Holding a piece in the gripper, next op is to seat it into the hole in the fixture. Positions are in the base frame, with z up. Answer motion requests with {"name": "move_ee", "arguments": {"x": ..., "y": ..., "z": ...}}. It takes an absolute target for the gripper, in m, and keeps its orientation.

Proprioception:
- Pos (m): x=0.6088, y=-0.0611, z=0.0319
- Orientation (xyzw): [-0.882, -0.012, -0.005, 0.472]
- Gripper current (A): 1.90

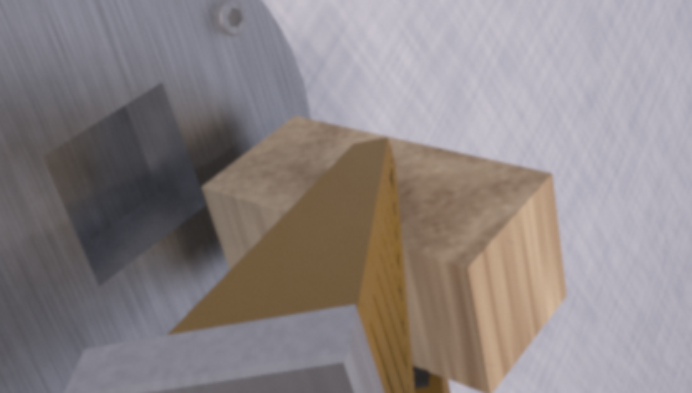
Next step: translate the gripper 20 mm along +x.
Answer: {"name": "move_ee", "arguments": {"x": 0.6288, "y": -0.0611, "z": 0.0319}}
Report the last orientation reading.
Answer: [-0.882, -0.012, -0.005, 0.472]
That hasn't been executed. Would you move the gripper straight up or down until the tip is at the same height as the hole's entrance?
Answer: {"name": "move_ee", "arguments": {"x": 0.6088, "y": -0.0611, "z": 0.0252}}
